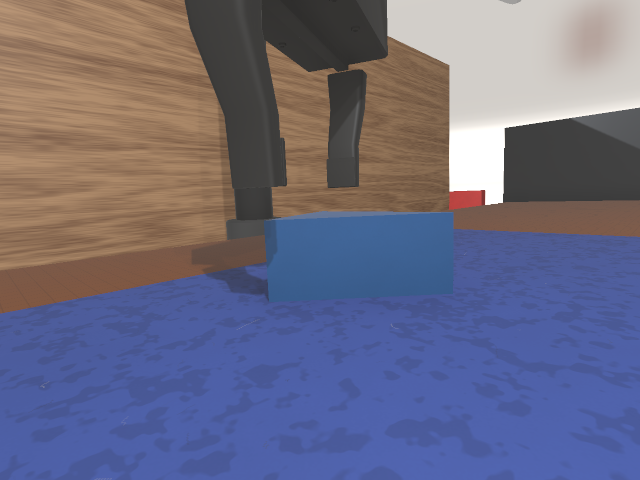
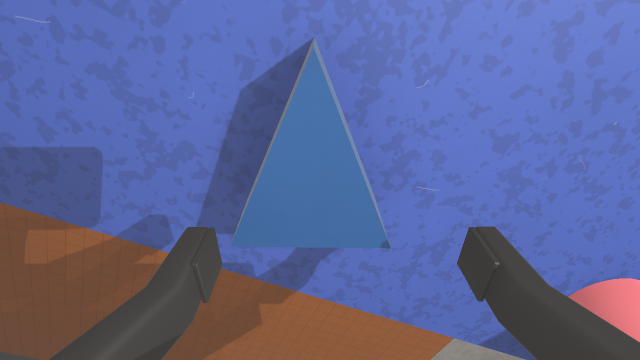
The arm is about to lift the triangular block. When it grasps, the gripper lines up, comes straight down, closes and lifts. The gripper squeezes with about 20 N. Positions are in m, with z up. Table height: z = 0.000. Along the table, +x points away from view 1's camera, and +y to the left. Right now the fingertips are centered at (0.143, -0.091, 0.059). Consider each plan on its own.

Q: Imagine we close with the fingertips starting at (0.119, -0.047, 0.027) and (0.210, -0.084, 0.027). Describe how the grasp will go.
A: The fingers miss it, and close on air.

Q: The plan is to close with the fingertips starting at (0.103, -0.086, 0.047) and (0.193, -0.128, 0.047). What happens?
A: The fingers miss it, and close on air.

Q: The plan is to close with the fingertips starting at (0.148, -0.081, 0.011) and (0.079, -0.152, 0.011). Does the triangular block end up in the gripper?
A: No.

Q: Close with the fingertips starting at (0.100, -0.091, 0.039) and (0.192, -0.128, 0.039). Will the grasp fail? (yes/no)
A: no

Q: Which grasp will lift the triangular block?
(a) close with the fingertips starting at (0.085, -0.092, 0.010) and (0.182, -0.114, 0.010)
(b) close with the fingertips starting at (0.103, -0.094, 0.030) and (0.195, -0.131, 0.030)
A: (b)

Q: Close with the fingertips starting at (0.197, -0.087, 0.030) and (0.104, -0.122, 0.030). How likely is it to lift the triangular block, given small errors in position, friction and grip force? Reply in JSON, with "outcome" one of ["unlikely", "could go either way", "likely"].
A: {"outcome": "could go either way"}
